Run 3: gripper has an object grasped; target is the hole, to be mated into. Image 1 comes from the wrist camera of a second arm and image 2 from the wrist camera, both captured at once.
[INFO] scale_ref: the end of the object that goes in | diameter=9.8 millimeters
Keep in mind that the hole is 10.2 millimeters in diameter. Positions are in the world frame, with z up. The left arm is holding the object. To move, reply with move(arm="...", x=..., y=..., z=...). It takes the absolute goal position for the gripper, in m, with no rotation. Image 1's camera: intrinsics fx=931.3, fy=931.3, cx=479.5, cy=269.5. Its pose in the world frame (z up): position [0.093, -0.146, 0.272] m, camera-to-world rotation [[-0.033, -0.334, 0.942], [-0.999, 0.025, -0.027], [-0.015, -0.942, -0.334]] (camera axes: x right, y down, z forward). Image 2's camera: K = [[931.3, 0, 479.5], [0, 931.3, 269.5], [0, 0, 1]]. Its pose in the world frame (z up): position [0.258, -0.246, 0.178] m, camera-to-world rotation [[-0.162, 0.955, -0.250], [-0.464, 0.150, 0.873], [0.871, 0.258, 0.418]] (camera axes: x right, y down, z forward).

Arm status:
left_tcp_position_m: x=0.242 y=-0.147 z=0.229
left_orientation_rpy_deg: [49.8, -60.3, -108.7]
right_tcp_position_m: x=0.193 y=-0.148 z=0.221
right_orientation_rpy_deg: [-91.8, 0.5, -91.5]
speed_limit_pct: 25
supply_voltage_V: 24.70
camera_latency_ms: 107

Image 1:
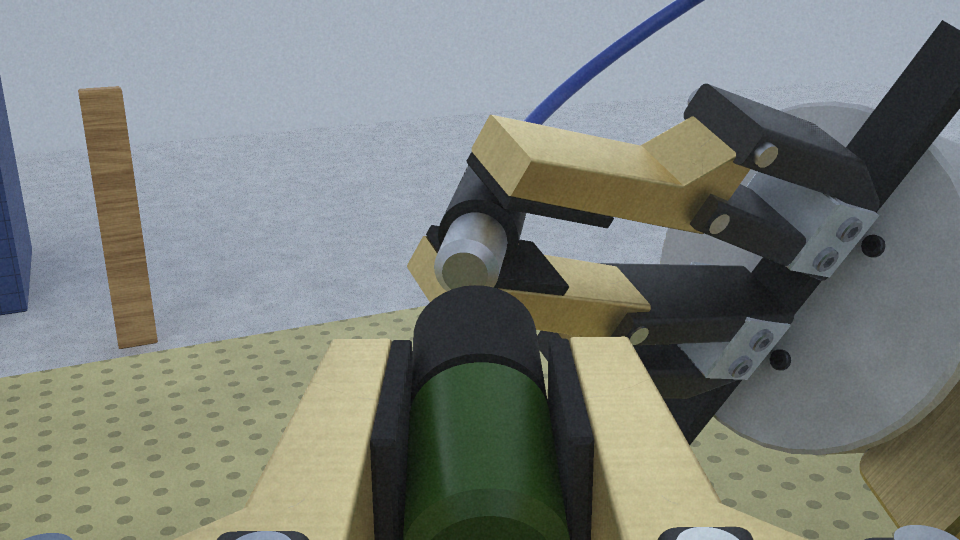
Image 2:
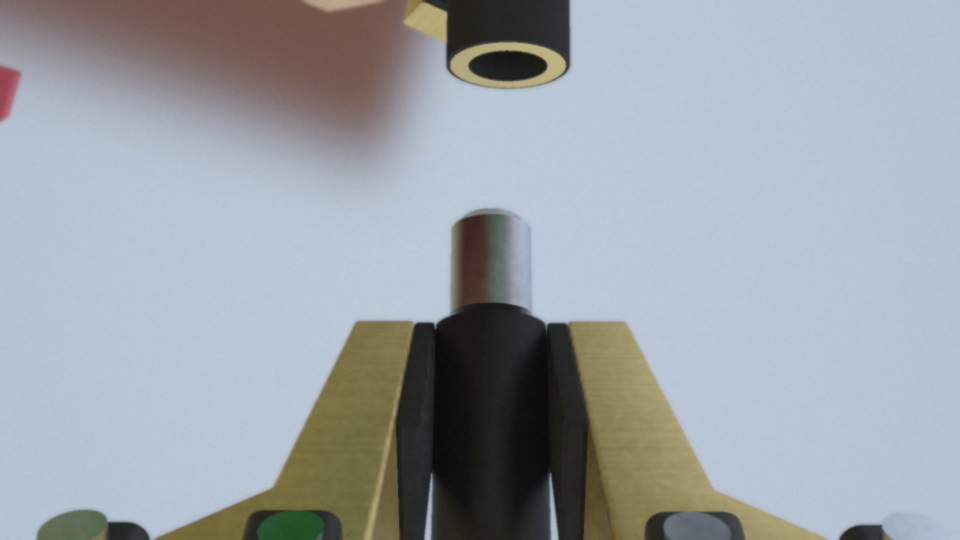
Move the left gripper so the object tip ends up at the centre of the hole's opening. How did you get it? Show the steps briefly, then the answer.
Now at x=0.242 y=-0.147 z=0.229
Move by x=-0.020 y=-0.001 z=-0.002
x: 0.242 - 0.020 = 0.222
y: -0.147 - 0.001 = -0.148
z: 0.229 - 0.002 = 0.227
Final answer: move(arm="left", x=0.222, y=-0.148, z=0.227)
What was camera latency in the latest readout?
107 ms
